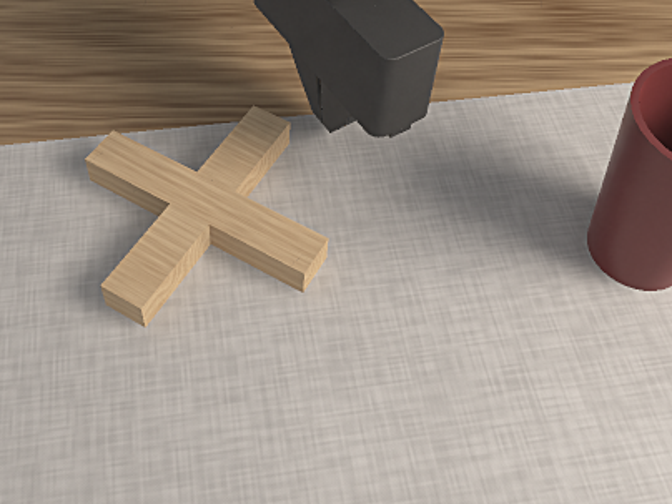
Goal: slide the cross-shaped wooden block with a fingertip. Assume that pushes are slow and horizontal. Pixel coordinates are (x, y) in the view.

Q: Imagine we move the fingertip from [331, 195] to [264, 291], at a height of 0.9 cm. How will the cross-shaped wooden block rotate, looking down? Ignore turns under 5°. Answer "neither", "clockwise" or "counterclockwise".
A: clockwise
